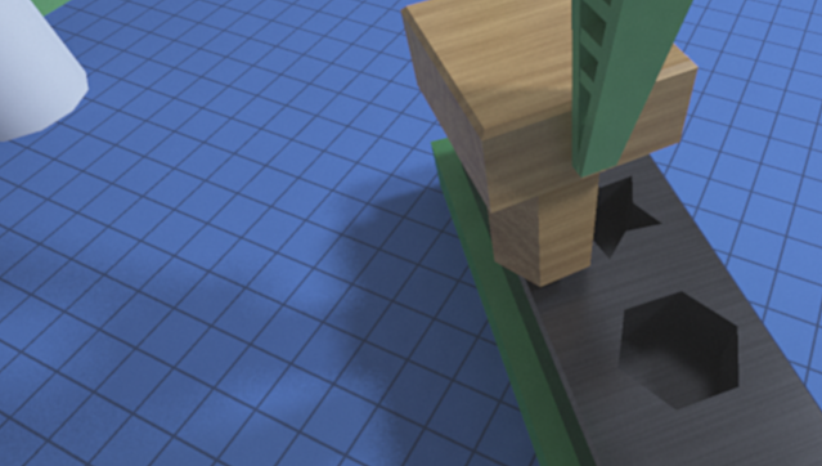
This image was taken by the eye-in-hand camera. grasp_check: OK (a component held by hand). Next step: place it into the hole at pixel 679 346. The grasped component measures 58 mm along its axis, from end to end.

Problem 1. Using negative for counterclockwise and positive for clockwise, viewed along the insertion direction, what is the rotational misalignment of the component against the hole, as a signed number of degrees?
-6.2°

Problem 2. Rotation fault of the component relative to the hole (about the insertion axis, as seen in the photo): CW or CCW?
CCW

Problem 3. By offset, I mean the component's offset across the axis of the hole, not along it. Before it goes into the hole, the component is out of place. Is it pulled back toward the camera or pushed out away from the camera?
Pushed out

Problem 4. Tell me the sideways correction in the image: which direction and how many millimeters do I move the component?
Right, 36.2 mm

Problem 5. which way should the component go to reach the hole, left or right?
right

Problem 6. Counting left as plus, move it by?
-36.2 mm
